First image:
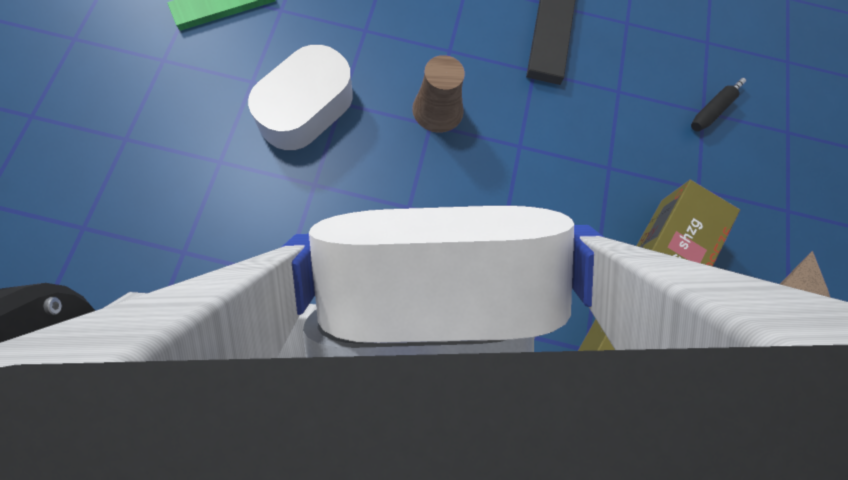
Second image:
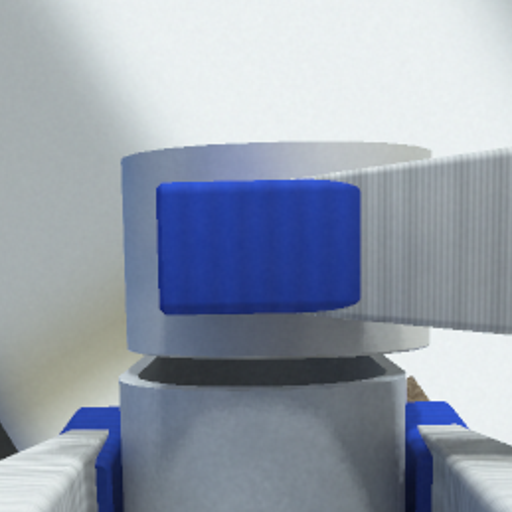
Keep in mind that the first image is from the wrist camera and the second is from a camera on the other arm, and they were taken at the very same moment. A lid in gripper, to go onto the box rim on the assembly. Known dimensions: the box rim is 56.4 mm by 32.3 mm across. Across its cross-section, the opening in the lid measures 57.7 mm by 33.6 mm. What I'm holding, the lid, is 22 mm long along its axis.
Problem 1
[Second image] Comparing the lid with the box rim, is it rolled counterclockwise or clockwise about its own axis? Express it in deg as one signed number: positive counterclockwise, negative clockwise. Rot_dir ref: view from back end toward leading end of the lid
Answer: -1

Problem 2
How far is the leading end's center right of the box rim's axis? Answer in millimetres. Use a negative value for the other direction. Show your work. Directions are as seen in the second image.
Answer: Leading end at [277, 337], box rim at [261, 362]
Gap along the axis ≈ 2.7 mm
Pushed straight on, it lands at [277, 357]
Its miss has a component of 16.1 px right
Scale that way ≈ 7.75 px/mm
Offset = 16.1 / 7.75 = 2.1 mm
Final answer: 2.1

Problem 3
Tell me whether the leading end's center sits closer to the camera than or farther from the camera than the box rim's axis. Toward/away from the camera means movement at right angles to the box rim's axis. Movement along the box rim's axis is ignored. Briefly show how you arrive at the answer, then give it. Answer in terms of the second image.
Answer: The second image: leading end at [277, 337], box rim at [261, 362]
The first image: leading end at [442, 308], box rim at [418, 316]
Let g be the gap along the axis, d the offset away from the second image's camera, and s the offset to the right in the second image
s ≈ 2.1 mm
In the second image it looks 3.2 mm out along the axis: 1.0 g + 0.1 d = 3.2
In the first image it looks 6.0 mm across the axis (right is positive): 1.0 d - 0.05 s = 6.0
Solving: g = 2.6 mm, d = 6.1 mm
Final answer: Farther
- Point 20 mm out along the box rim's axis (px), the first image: [415, 238]
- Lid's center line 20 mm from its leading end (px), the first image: [440, 229]
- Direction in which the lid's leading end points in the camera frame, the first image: [0.04, 0.97, 0.25]
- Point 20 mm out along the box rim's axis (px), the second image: [258, 200]
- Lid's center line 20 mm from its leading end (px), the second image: [275, 182]
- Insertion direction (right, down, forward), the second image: [0.02, 0.99, 0.14]
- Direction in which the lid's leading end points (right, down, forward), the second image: [0.02, 0.99, 0.14]
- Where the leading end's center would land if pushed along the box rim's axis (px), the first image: [443, 319]
